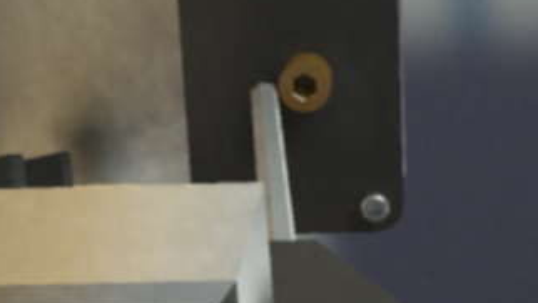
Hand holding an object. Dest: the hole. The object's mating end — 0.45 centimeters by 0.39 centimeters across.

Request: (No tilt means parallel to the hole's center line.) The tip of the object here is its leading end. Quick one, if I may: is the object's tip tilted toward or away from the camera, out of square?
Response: Toward
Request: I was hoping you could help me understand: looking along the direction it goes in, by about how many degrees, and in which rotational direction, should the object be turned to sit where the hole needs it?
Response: 14° clockwise
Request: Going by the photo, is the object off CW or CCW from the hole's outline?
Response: It's off 14° CCW.
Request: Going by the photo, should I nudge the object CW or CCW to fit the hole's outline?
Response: Nudge it 14° CW.
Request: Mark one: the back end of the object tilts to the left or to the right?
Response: right
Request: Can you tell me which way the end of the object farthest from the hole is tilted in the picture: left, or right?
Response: Right
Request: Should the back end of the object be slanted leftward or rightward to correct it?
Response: It should be slanted leftward.
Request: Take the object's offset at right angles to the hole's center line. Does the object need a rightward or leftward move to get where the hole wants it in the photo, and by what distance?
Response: Rightward, 6 mm
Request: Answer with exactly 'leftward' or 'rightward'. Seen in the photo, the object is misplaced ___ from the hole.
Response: leftward
